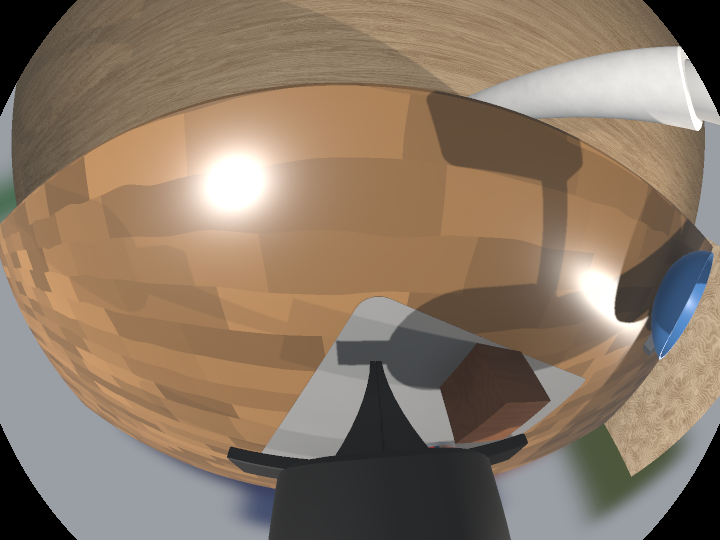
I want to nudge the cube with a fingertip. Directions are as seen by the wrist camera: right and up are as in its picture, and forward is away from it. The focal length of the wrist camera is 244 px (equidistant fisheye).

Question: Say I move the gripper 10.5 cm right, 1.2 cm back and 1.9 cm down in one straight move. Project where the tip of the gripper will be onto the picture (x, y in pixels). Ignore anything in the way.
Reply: [536, 380]

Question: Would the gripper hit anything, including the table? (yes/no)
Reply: yes
